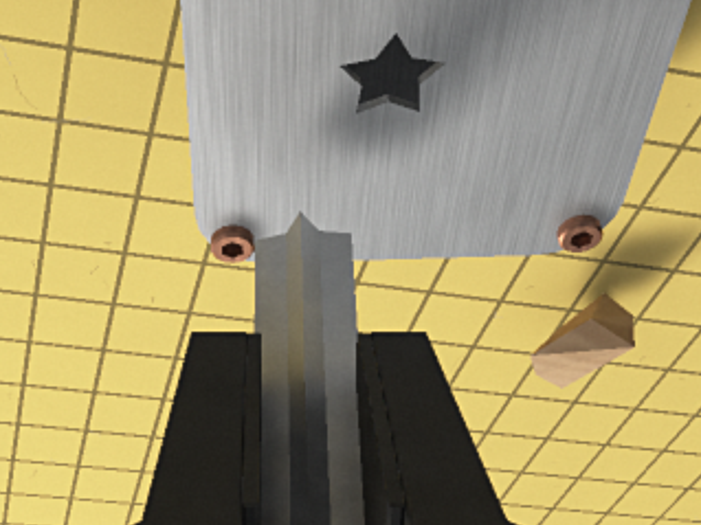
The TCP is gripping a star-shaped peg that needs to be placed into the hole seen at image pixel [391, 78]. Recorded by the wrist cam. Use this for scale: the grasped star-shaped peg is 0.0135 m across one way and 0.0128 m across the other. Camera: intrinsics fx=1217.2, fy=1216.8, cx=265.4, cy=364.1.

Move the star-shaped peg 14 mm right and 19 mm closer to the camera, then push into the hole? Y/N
No. Tilt the star-shaped peg's tail end 4° farther from the camera, pivoting on its tip. Twist it 6° clockwise, as seen from its tail end. Then make that move, and push it straight in.
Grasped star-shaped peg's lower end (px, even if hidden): (304, 244)
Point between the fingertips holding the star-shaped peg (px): (307, 415)
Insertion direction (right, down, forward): [-0.04, -0.80, 0.60]
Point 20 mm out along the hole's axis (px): (408, 185)
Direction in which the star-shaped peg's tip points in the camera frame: [0.00, -0.76, 0.65]
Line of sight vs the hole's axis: 41°
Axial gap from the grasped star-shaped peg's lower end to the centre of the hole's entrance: 10 mm
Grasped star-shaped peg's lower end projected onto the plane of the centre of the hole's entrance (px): (299, 192)
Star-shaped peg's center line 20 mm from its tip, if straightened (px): (313, 357)
